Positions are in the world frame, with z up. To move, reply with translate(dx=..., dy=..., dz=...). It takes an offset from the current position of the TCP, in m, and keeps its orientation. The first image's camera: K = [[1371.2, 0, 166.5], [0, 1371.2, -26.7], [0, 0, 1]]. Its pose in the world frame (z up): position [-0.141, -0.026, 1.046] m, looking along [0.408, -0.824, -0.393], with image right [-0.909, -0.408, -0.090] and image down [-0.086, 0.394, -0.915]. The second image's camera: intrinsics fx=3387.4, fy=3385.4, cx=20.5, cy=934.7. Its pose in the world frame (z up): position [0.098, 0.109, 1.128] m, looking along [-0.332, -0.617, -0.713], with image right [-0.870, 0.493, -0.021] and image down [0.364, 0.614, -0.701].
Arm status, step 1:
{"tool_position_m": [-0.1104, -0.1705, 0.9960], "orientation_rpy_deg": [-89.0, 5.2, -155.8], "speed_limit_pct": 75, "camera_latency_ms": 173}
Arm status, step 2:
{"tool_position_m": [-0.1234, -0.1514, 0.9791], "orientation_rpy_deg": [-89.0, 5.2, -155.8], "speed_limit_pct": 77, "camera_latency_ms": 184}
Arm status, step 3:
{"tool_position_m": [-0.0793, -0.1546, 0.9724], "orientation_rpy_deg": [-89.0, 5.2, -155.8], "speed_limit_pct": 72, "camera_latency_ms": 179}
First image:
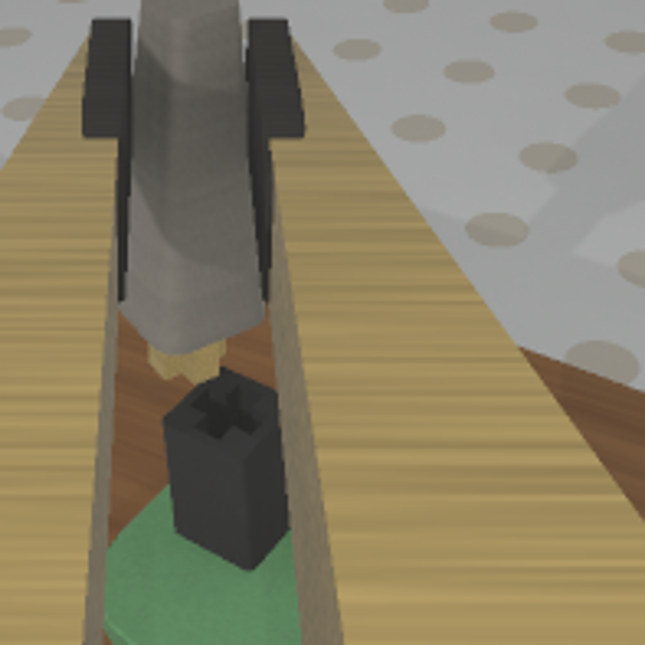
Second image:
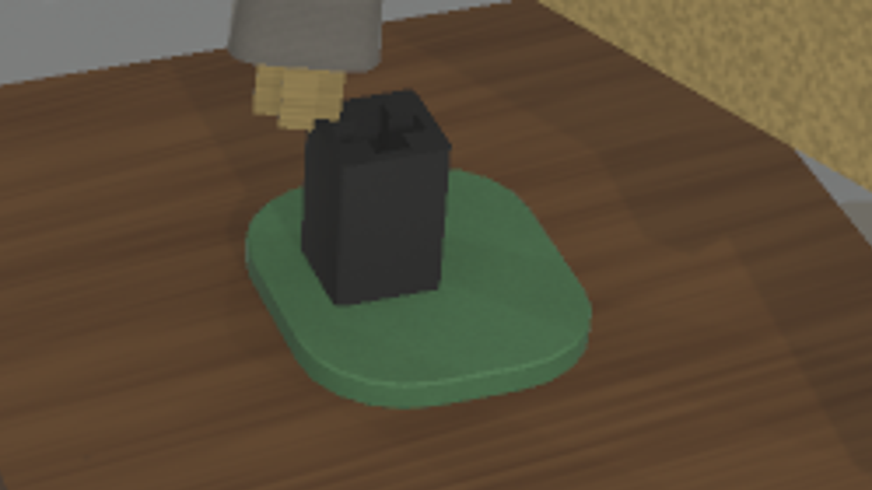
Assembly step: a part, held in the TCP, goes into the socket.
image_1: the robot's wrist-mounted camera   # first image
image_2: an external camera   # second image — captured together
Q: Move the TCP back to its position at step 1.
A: translate(dx=-0.0311, dy=-0.0159, dz=0.0236)

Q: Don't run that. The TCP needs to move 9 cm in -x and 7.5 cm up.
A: translate(dx=-0.0900, dy=0.0000, dz=0.0750)

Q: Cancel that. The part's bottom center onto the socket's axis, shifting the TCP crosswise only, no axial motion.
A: translate(dx=-0.0074, dy=0.0046, dz=0.0000)

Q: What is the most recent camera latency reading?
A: 179 ms
